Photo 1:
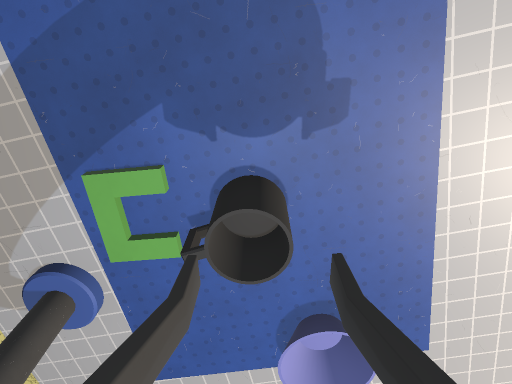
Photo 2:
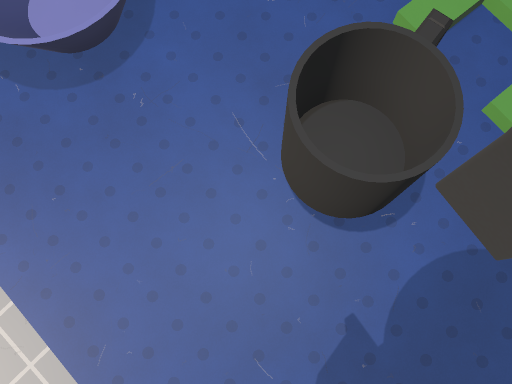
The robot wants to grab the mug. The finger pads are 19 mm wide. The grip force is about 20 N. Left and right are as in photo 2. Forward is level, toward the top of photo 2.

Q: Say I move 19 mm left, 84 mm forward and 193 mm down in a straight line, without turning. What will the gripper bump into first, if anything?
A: The mug
